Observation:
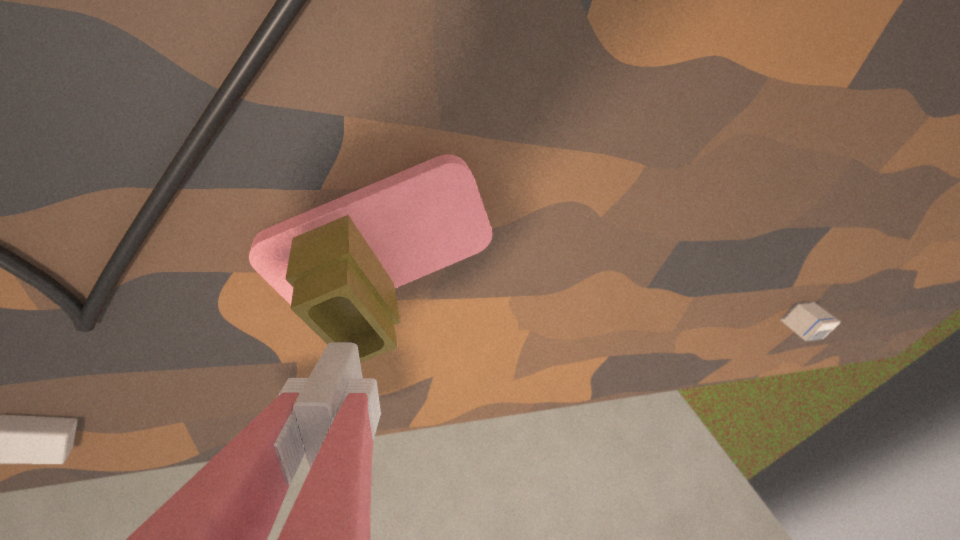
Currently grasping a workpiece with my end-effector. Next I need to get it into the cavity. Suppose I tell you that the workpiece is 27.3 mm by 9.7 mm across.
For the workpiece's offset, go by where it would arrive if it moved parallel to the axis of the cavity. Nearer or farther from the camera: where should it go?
nearer
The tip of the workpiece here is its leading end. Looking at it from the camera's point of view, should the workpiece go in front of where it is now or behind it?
front
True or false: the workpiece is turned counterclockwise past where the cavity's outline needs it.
False
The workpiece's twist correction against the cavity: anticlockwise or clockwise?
The twist correction is anticlockwise.
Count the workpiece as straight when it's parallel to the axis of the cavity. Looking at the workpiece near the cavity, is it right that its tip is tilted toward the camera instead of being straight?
No
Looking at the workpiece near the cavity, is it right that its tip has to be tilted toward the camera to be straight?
Yes
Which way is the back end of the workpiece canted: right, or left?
It's canted left.
